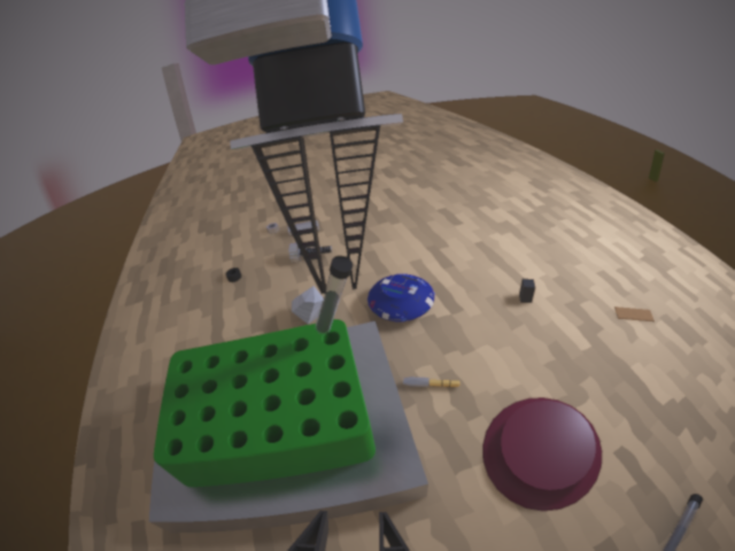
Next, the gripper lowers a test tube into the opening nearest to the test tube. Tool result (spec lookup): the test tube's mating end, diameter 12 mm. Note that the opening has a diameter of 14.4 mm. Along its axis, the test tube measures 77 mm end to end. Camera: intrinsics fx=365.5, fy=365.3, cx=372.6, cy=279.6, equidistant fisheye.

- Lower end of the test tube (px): (322, 328)
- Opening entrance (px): (330, 337)
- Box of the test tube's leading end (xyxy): [315, 323, 328, 334]
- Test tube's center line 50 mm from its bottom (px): (334, 289)
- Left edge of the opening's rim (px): (322, 340)
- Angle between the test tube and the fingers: 38 degrees
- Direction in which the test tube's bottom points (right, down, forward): [-0.27, 0.65, 0.71]
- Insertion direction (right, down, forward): [0.09, 0.77, 0.63]
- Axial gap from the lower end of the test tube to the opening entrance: 13.7 mm
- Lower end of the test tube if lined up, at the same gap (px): (327, 326)
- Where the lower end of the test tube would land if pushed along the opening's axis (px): (325, 340)
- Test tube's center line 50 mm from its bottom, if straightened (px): (309, 280)

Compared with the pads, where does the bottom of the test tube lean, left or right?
Left

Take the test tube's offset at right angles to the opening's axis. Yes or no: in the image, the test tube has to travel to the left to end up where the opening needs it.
No

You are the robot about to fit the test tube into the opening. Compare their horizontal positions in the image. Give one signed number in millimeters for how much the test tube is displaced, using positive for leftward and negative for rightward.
+4.8 mm

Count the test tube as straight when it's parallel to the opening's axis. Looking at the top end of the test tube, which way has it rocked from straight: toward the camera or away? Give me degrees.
Toward the camera, 15°

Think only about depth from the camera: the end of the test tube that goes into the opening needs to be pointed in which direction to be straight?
Toward the camera

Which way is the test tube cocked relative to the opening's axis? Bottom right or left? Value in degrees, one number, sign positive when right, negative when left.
-18
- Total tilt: 23 degrees
